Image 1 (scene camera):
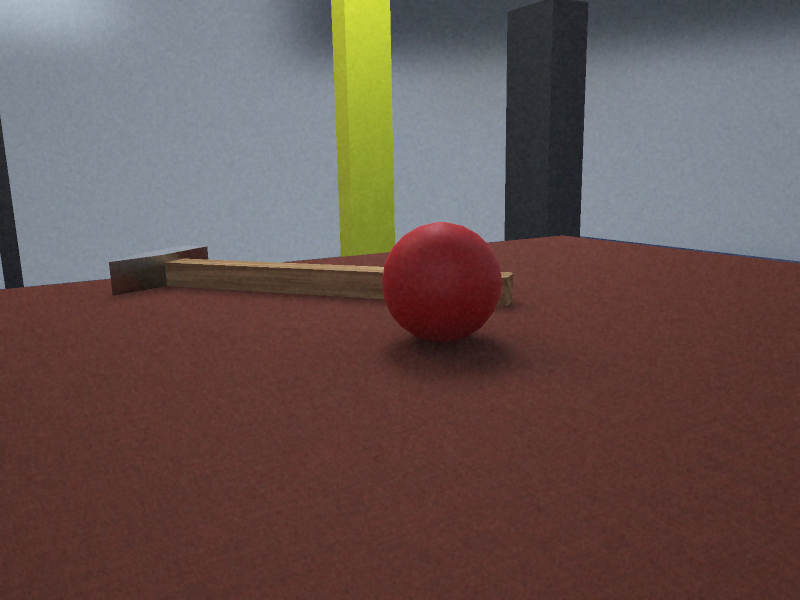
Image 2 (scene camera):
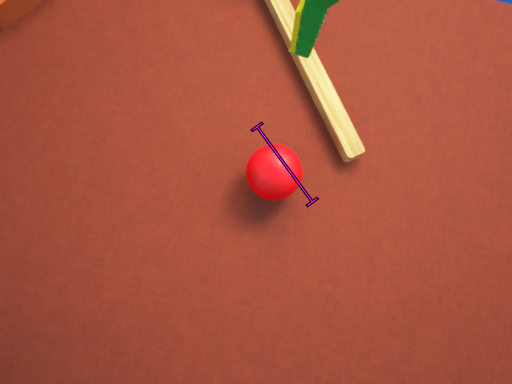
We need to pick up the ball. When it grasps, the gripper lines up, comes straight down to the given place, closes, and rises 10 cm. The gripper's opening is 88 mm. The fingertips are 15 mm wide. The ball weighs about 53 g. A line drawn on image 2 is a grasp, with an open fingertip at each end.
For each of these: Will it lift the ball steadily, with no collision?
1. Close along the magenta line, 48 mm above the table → No.
